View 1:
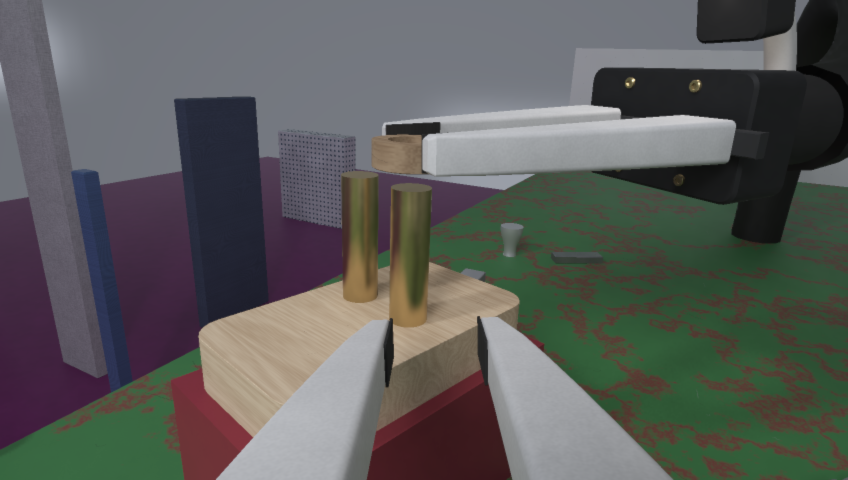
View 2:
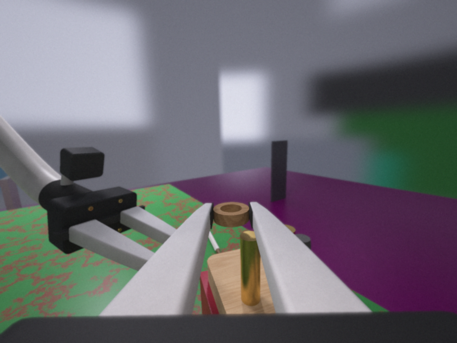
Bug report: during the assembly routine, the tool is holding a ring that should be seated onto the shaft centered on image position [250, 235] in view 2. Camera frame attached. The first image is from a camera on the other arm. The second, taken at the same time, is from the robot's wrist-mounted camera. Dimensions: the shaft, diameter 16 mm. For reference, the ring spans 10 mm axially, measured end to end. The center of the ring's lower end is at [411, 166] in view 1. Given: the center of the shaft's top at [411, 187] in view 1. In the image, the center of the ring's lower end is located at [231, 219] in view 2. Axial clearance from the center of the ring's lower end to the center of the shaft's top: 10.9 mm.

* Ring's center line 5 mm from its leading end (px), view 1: [412, 152]
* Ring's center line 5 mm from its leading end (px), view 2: [231, 213]
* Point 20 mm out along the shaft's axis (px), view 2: [250, 211]
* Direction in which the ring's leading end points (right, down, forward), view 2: [0.03, 0.98, 0.20]
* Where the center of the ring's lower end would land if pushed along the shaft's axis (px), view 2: [231, 231]
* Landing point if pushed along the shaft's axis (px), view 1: [411, 197]
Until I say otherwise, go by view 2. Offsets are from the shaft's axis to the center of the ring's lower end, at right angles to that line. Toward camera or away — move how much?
6.4 mm toward the camera.
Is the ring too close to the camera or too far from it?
Too far
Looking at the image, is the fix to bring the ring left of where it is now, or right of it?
The fix is to bring it right.
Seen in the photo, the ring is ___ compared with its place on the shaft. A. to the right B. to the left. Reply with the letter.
B
